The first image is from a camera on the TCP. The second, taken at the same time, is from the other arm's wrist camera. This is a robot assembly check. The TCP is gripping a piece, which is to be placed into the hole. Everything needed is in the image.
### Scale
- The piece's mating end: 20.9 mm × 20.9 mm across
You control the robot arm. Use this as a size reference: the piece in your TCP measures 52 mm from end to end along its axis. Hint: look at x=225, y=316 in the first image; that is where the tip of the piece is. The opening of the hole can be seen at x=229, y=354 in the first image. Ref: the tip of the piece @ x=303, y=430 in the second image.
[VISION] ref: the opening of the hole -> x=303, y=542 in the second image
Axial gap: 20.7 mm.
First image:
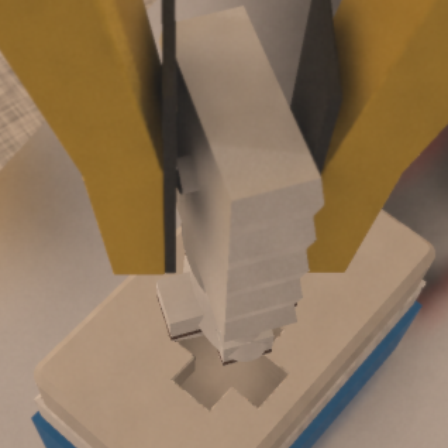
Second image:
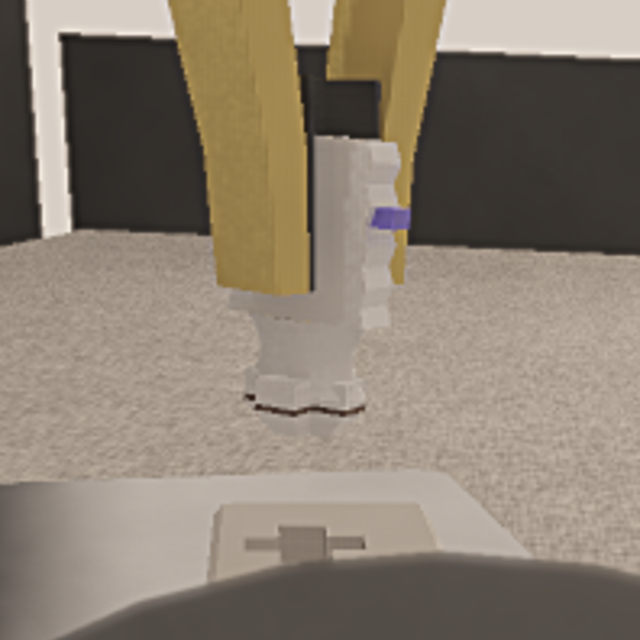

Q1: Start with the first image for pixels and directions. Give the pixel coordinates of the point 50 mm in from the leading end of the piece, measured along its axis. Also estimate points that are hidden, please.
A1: x=237, y=106
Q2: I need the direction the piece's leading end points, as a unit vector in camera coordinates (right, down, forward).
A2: [0.03, 0.42, 0.91]
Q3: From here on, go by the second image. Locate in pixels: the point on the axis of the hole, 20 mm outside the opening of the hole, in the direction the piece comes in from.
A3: x=303, y=438
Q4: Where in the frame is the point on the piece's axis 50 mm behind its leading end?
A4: x=315, y=144
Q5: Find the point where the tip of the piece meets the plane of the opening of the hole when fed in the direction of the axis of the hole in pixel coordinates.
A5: x=303, y=538
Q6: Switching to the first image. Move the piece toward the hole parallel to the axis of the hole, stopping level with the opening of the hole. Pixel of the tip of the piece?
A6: x=219, y=363
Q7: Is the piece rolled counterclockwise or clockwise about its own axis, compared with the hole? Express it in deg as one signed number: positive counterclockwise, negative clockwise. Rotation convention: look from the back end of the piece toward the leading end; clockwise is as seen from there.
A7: -32
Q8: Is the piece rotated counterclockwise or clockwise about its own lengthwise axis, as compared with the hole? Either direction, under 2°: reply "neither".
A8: Clockwise
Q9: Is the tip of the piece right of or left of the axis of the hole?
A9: Left
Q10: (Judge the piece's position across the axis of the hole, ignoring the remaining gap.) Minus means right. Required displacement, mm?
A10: -1.5 mm
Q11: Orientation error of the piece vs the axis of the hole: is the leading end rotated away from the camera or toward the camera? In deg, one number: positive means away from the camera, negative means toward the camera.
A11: -1
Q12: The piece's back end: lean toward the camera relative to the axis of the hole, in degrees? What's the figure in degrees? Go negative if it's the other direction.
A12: -1
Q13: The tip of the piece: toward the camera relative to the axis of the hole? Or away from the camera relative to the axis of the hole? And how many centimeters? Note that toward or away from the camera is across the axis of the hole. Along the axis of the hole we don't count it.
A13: Toward, 0.22 cm
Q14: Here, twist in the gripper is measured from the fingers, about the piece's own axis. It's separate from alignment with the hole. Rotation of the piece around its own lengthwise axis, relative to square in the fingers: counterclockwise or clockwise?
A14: Counterclockwise
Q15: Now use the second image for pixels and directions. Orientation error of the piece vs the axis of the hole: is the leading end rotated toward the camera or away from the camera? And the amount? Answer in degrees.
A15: 0°
